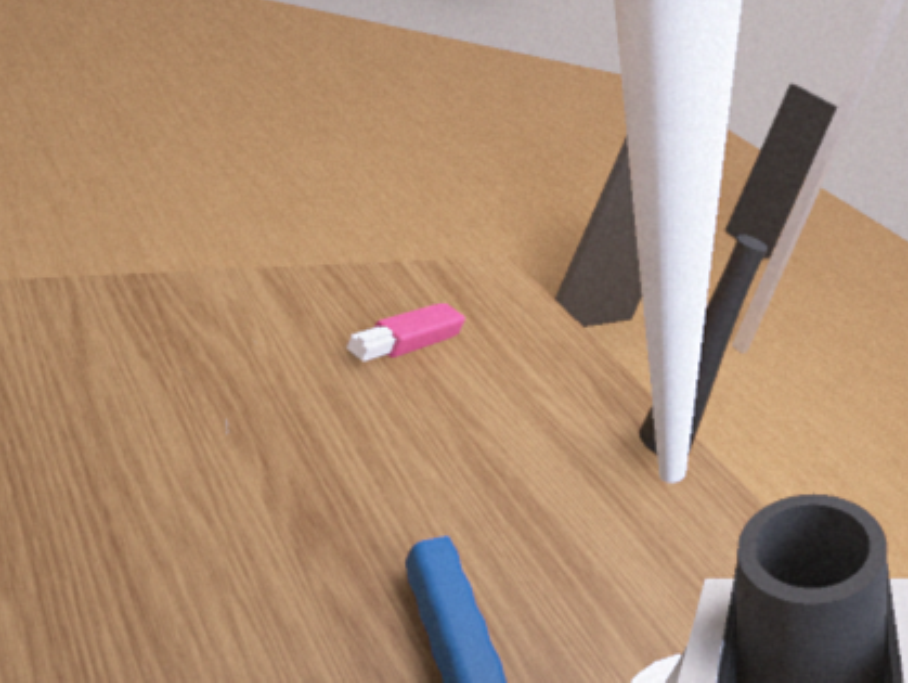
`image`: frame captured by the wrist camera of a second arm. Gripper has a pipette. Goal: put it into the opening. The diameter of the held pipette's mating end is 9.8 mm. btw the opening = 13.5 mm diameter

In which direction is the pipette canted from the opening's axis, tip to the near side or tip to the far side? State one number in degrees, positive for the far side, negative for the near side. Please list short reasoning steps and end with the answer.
If it were straight, the pipette would be seen about 57° from end-on
It's seen about 57° from end-on
Its rear end leans 57 - 57 = 0°
Answer: 0

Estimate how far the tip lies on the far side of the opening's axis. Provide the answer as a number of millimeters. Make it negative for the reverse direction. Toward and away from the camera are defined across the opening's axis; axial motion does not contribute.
-26.8
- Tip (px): (672, 474)
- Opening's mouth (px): (812, 543)
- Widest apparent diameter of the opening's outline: 115 px
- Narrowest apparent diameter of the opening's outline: 84 px
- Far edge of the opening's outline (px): (809, 504)
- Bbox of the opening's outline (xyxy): [754, 504, 870, 588]
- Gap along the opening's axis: 26.7 mm
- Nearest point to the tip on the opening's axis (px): (816, 320)
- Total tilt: 1°
